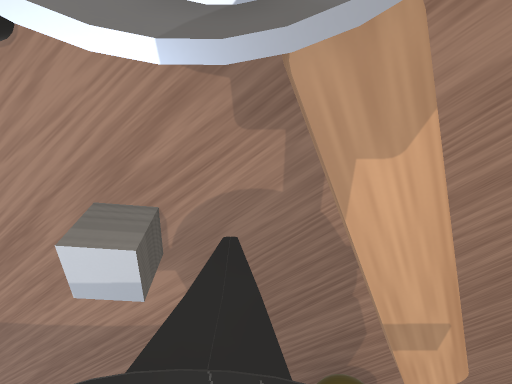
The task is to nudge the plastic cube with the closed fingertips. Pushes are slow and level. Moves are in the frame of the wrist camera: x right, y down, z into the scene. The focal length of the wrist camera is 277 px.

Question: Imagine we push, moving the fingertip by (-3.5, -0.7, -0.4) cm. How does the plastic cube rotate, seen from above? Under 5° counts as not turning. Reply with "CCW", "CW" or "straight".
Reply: CCW
